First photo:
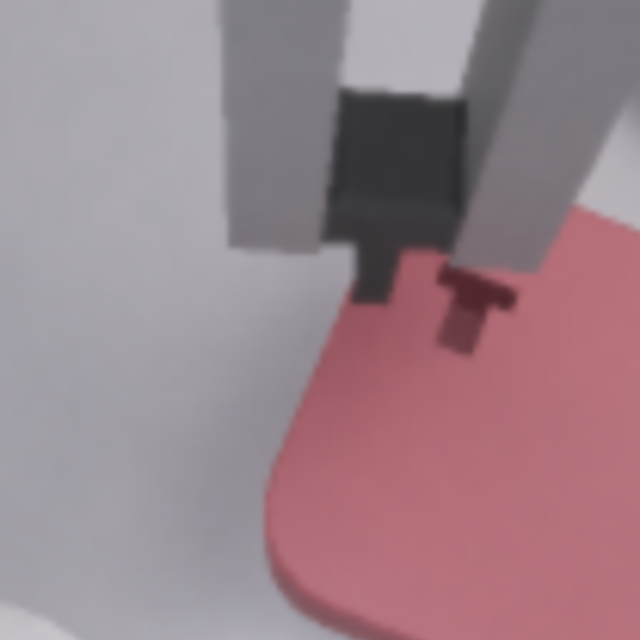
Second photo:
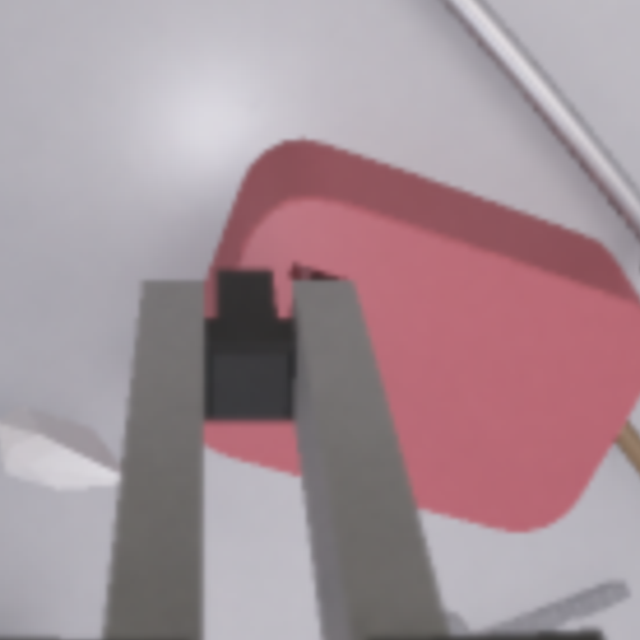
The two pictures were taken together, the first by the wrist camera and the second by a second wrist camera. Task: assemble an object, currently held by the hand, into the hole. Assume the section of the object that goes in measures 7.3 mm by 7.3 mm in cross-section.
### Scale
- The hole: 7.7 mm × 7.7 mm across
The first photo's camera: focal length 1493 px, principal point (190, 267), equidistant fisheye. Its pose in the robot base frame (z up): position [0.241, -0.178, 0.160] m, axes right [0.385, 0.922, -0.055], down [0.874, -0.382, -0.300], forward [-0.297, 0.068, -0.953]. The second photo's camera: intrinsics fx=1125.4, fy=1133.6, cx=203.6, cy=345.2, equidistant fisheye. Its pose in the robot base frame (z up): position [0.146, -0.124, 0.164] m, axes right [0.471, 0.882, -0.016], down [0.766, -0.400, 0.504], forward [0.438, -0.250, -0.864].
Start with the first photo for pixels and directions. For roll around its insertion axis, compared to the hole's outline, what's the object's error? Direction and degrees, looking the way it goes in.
Counterclockwise 18°
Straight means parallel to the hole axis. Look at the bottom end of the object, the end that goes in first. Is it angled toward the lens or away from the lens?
toward
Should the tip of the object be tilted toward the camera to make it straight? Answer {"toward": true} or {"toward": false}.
{"toward": false}
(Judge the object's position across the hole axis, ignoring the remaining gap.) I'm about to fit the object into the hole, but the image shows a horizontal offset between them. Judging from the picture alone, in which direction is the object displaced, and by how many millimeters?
Left, 9 mm.
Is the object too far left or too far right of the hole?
left
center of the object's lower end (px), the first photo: (372, 266)
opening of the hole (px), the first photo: (467, 312)
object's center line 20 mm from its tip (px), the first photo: (392, 175)
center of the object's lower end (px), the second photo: (243, 292)
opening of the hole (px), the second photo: (310, 294)
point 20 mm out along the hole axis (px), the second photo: (321, 372)
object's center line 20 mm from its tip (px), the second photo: (248, 365)
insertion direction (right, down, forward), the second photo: [0.02, -0.50, 0.86]
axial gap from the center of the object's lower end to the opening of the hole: 4 mm
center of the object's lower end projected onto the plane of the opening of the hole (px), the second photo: (242, 278)
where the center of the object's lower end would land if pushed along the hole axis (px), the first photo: (369, 280)
